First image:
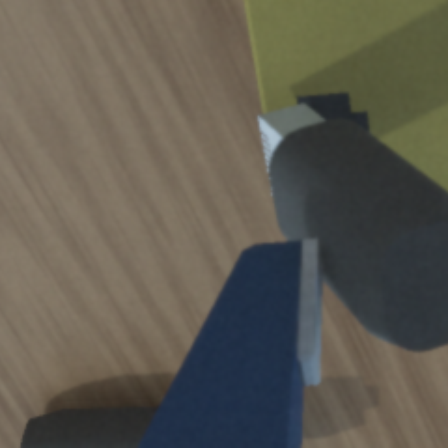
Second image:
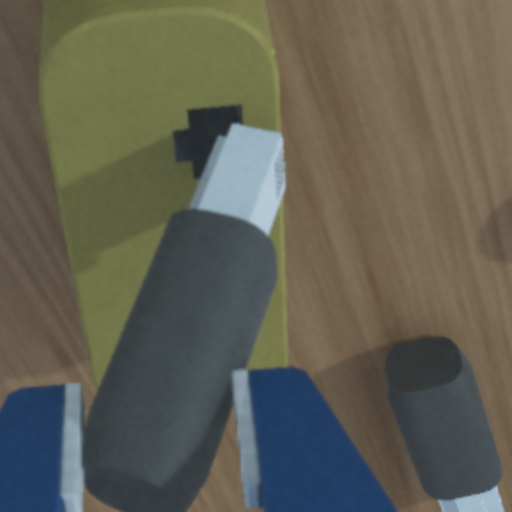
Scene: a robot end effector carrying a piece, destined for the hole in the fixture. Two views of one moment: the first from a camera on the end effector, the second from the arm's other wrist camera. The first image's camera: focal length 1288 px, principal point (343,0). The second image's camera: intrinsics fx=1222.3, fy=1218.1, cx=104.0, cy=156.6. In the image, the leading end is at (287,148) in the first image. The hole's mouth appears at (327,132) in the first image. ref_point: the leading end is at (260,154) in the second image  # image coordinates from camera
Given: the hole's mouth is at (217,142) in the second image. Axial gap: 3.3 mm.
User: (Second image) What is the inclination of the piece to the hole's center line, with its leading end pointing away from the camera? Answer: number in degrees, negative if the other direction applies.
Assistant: -13
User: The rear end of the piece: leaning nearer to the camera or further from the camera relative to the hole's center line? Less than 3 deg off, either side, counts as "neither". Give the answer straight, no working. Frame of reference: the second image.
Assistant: further
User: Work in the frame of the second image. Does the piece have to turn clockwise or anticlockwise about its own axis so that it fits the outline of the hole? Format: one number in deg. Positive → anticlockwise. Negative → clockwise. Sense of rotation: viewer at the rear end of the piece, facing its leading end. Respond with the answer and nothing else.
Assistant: 0
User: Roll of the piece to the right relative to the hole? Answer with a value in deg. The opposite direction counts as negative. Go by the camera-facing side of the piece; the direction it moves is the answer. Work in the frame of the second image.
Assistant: 0
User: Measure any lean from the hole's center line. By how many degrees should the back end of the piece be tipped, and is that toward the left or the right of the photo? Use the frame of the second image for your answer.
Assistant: 24°, toward the right.
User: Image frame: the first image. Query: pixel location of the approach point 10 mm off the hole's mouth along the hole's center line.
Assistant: (325,173)
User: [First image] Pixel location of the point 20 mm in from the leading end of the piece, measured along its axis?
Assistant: (337,195)
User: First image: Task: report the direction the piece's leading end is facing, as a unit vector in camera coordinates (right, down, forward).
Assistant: [-0.34, -0.18, 0.92]
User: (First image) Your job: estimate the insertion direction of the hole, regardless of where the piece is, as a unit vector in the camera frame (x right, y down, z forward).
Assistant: [0.02, -0.46, 0.89]
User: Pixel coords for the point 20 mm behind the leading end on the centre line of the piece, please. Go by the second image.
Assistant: (212,279)
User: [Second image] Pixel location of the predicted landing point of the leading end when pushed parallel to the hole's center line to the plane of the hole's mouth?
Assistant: (257,138)
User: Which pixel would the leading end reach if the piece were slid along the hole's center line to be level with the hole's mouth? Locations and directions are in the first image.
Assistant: (288,135)
